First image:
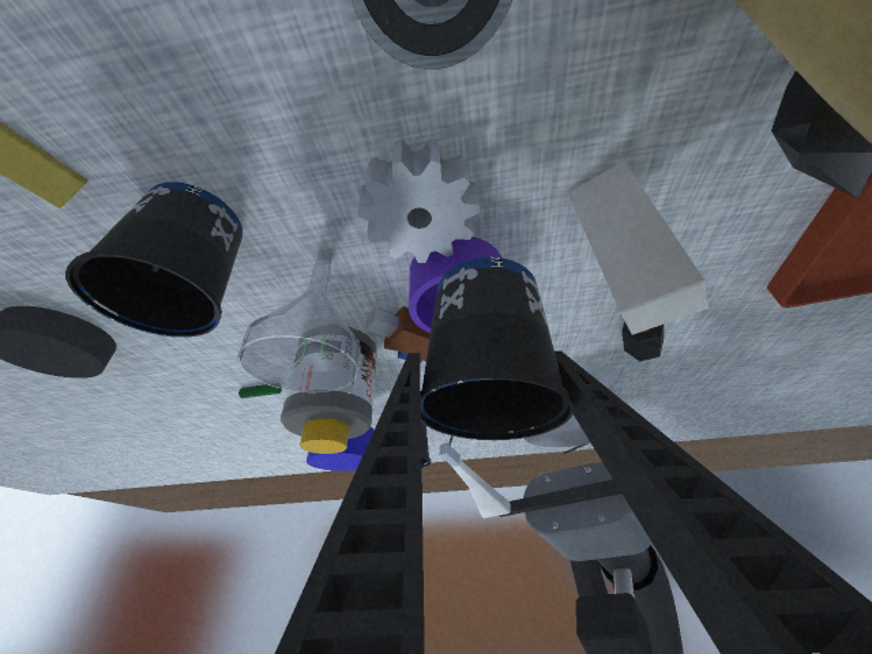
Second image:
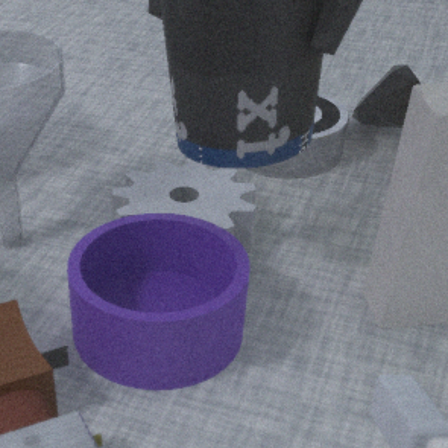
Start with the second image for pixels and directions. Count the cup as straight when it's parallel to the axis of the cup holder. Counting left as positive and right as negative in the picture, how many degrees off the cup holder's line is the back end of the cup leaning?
4°
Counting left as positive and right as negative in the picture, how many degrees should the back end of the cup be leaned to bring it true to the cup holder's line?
-4°
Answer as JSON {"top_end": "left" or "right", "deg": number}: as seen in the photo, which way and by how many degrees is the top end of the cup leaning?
{"top_end": "left", "deg": 4}
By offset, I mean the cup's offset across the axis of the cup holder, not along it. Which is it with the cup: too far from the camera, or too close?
Too far from the camera, 30 mm.
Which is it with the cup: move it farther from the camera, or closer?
Move it closer to the camera, 30 mm.
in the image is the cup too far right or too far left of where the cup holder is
too far right
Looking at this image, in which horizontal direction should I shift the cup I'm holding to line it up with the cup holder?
To the left.
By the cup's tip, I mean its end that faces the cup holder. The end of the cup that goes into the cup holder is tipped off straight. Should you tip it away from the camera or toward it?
away
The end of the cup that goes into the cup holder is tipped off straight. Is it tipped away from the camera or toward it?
toward
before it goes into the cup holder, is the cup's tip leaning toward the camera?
yes
